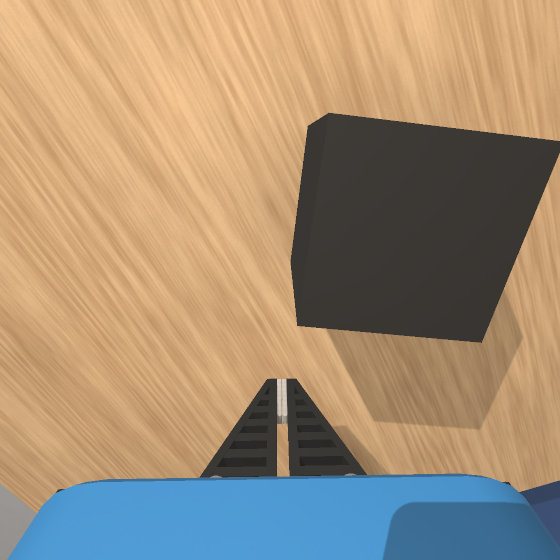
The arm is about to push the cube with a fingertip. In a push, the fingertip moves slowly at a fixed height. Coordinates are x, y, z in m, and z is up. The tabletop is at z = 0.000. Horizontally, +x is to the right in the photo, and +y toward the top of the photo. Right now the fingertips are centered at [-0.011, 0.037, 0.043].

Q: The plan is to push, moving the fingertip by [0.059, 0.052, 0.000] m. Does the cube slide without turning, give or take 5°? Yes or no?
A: No

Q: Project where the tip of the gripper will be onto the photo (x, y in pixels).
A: [437, 273]

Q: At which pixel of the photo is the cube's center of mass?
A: [383, 220]
